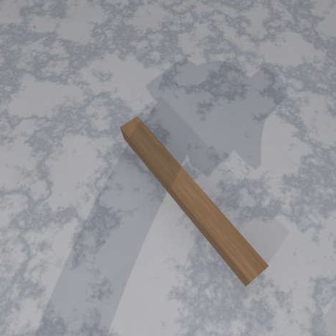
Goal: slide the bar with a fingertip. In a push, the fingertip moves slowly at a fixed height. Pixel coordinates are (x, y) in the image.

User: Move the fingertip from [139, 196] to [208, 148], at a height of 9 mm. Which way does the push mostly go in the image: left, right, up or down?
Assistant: right

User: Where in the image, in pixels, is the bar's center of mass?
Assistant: [187, 194]

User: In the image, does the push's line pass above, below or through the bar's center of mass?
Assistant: Above it

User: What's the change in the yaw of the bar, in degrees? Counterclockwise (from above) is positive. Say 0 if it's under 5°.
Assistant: -38
